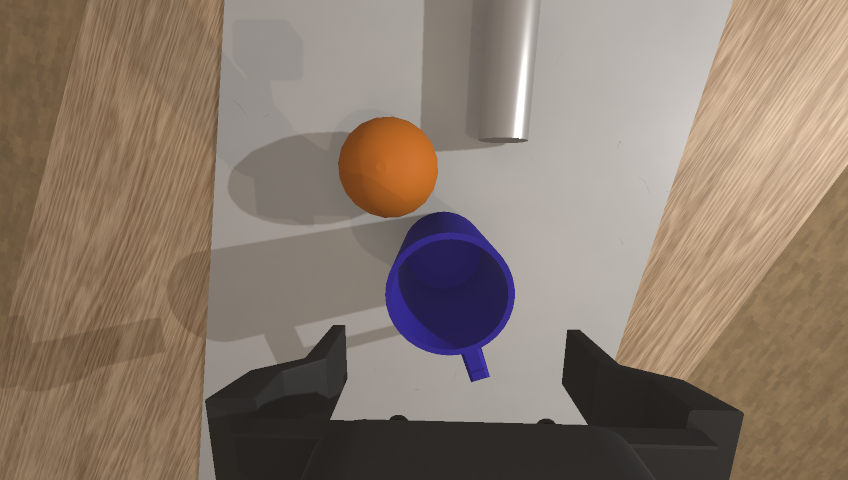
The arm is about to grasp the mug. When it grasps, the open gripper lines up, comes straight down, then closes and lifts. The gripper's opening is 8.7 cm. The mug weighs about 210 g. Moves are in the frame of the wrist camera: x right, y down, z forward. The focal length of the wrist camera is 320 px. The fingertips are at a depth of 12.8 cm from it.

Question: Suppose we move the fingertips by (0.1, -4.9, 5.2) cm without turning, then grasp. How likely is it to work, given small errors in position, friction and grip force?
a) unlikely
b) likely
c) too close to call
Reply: c

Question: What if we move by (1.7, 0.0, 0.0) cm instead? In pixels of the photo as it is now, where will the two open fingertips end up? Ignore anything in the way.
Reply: (387, 352) and (606, 357)

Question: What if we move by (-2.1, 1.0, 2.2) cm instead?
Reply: (313, 357) and (498, 361)

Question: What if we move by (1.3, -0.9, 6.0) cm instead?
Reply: (393, 301) and (542, 303)

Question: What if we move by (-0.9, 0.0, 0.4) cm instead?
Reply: (326, 349) and (536, 353)
